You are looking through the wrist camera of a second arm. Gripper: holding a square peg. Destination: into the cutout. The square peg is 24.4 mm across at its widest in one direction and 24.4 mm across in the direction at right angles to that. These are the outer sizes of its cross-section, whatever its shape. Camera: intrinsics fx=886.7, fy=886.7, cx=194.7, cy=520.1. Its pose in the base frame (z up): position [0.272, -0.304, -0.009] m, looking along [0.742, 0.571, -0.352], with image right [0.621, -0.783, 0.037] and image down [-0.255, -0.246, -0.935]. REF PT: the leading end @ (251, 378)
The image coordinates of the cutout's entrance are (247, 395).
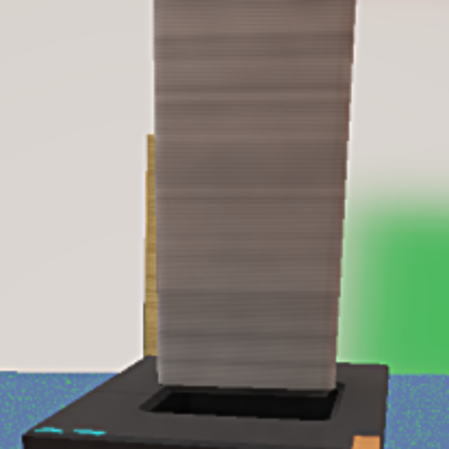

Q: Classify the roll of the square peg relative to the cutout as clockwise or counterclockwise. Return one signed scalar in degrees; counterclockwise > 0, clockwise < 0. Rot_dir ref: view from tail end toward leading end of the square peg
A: 4
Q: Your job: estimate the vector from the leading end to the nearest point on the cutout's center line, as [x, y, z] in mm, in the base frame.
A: [-4.7, -2.7, 0.0]
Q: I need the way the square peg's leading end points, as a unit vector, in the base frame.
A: [0.02, -0.03, -1.00]
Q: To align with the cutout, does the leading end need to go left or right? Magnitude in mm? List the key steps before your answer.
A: Leading end at (251, 378), cutout at (247, 395)
Gap along the axis ≈ 1.4 mm
Pushed straight in, it lands at (251, 387)
Its miss has a component of 3.6 px right
Scale that way ≈ 6.83 px/mm
Offset = 3.6 / 6.83 = 0.5 mm
Answer: 0.5 mm left
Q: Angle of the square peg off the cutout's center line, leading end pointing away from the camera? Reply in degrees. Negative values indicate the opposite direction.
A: 0
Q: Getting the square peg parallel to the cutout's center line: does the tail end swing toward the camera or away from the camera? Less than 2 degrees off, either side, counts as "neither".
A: neither
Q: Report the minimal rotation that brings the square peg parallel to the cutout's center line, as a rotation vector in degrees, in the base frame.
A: [0, 0, 0]
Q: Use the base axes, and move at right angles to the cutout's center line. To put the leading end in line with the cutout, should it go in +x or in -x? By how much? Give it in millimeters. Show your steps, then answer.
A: Move right ≈ -0.5 mm, along [0.57, -0.82, 0.04]
Move away from the camera ≈ -5.4 mm, along [0.82, 0.57, -0.01]
x: -0.5 × 0.57 + -5.4 × 0.82 = -4.7 mm
Answer: 4.7 mm -x
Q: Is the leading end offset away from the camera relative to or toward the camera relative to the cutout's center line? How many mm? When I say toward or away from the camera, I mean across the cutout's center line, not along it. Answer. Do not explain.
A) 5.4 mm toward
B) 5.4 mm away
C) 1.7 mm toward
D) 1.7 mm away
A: B
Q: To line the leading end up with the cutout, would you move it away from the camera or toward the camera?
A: Toward
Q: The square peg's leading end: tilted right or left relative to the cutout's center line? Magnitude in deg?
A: 0 degrees
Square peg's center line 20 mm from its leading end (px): (255, 237)
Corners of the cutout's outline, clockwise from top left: (142, 410), (183, 375), (339, 382), (327, 419)
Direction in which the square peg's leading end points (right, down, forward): [0.00, 0.94, 0.35]
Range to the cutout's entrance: 12.9 cm
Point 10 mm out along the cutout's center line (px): (249, 324)
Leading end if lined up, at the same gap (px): (248, 386)
